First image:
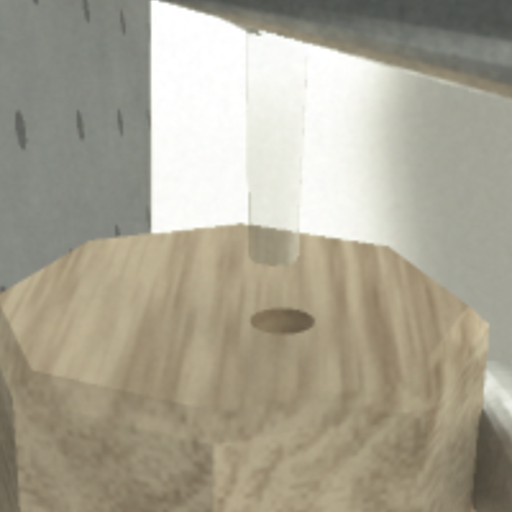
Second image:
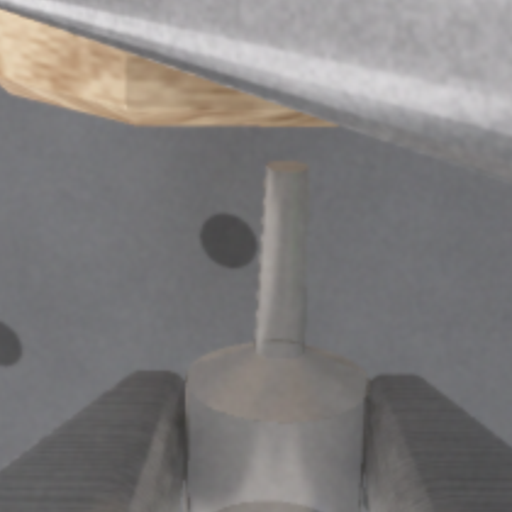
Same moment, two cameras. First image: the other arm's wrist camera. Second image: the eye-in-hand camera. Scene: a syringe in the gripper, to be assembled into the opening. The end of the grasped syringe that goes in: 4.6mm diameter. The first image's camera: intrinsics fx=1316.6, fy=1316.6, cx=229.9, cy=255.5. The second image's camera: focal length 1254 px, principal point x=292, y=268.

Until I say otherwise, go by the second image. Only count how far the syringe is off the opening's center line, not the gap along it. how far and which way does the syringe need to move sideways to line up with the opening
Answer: 2.9 mm left
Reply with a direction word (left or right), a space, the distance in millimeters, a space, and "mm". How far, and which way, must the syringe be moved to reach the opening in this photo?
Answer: left 2.9 mm
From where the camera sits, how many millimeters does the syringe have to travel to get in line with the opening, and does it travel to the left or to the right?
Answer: 2.9 mm, to the left
